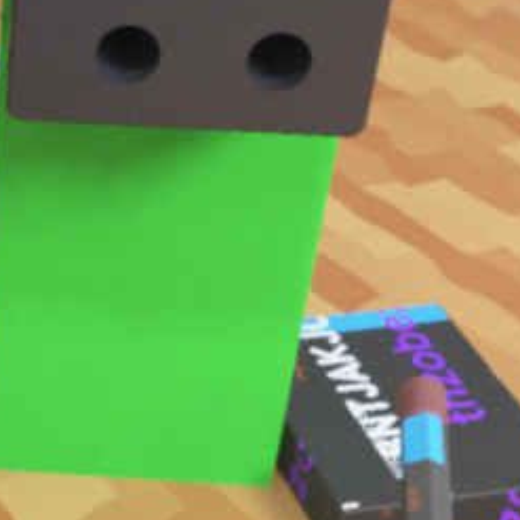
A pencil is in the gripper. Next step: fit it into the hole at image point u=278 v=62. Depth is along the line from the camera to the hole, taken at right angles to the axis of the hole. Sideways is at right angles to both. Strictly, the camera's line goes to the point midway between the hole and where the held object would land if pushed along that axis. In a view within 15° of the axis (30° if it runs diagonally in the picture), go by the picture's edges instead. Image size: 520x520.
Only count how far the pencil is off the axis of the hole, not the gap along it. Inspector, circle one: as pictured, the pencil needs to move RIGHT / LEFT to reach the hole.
Left
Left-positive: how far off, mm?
-10.2 mm
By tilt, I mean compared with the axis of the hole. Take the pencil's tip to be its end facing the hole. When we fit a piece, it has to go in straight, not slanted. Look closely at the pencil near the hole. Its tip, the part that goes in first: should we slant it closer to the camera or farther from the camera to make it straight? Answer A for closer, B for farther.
B
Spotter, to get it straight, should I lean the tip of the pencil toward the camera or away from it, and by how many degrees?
Away from the camera, 3°
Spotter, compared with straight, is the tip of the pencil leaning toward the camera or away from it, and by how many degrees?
Toward the camera, 3°
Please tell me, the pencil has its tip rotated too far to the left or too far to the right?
Too far to the right.
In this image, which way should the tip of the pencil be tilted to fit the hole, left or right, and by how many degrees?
Left, 8 degrees
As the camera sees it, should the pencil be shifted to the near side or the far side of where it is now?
the near side
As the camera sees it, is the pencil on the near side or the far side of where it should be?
the far side
